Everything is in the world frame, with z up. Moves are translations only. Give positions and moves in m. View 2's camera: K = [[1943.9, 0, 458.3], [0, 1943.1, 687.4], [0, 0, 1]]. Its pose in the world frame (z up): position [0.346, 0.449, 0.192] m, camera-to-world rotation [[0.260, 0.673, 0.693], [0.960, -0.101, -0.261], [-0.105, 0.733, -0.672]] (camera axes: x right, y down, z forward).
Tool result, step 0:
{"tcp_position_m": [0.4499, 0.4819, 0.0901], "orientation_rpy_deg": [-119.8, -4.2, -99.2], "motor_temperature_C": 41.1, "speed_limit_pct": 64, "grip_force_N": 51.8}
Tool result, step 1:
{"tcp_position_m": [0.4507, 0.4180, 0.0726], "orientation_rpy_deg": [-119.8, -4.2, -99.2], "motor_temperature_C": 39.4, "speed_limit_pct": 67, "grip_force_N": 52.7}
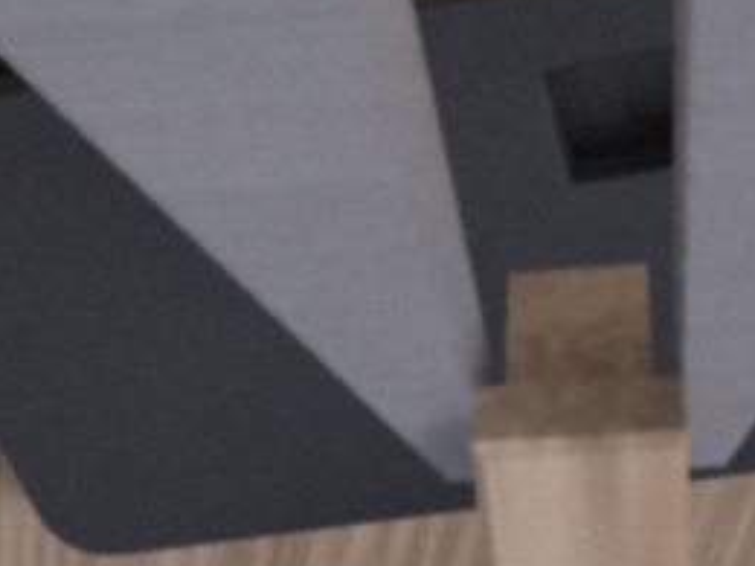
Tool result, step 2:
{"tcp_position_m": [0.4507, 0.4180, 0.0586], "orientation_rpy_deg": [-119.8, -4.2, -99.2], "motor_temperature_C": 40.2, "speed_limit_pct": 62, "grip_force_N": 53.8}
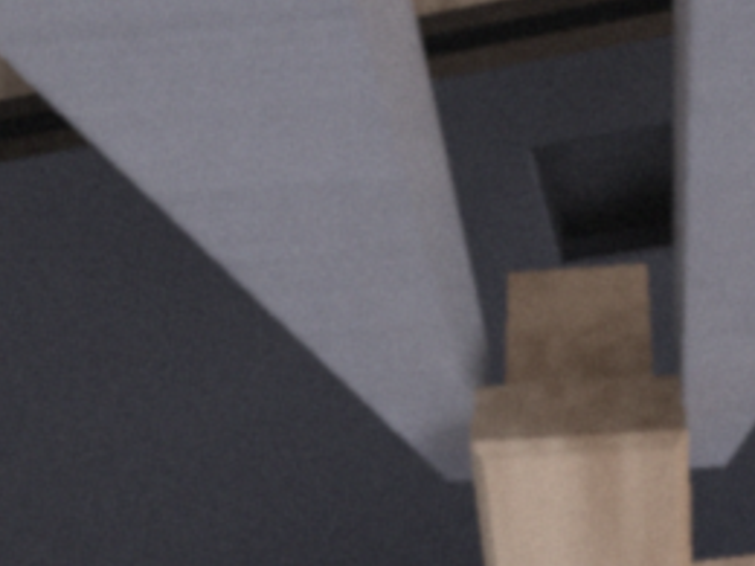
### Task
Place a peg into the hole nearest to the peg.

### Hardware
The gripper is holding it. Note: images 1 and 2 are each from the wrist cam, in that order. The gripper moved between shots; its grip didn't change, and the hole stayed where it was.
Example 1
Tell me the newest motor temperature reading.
40.2 C
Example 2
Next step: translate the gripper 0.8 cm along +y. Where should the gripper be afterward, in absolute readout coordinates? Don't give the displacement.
[0.4507, 0.4260, 0.0586]
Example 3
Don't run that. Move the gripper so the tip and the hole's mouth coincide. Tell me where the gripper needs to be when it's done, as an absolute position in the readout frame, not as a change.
[0.4508, 0.4198, 0.0391]
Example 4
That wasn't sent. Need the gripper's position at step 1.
[0.4507, 0.4180, 0.0726]
